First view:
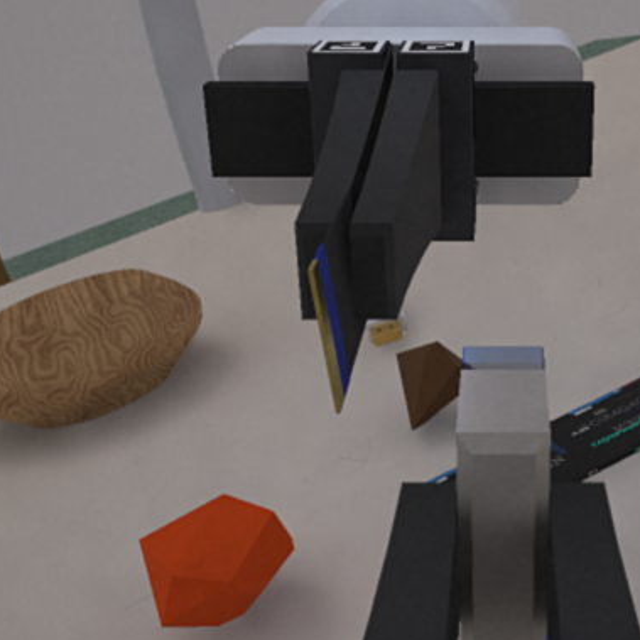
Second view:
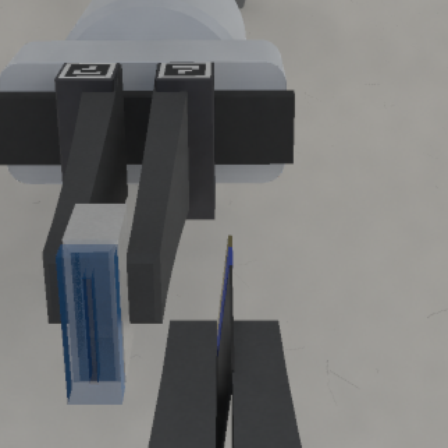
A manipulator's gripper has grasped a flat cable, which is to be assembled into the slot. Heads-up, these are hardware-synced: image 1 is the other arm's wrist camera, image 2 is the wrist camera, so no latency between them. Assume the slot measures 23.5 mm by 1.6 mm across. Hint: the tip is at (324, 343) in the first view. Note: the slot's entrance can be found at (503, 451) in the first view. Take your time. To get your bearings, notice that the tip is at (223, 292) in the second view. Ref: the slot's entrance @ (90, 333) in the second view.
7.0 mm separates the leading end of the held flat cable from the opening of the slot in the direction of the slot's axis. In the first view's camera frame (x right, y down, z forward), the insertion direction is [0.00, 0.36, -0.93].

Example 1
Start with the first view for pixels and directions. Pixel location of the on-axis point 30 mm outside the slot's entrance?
(503, 354)
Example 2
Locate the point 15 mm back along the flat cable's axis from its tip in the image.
(340, 301)
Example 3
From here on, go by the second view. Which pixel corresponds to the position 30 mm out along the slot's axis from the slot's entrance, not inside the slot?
(61, 446)
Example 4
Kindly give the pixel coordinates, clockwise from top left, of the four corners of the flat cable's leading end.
(228, 236), (232, 236), (218, 345), (214, 345)
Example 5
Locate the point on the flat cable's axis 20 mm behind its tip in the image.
(223, 363)
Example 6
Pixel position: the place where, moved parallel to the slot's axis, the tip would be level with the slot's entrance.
(223, 271)
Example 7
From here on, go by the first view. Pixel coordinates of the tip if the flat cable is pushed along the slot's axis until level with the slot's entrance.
(316, 366)
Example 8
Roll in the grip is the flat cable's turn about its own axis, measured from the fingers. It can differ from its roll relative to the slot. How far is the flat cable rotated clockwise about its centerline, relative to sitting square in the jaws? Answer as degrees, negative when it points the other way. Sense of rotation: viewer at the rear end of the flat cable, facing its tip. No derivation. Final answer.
6.5
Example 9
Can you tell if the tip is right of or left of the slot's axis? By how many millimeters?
27 mm left
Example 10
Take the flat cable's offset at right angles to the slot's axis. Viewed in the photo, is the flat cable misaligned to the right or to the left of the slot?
Left
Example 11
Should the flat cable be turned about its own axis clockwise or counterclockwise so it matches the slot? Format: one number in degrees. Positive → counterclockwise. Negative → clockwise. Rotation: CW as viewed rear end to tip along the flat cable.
6.5
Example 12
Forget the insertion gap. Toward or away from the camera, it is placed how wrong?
Too much toward the camera
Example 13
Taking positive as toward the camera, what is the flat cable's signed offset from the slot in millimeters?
+9 mm
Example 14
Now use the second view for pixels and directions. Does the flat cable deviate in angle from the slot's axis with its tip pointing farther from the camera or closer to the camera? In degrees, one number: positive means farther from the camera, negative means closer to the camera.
0.0
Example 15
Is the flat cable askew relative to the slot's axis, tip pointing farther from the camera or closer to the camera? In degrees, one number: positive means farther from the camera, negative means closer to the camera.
0.0
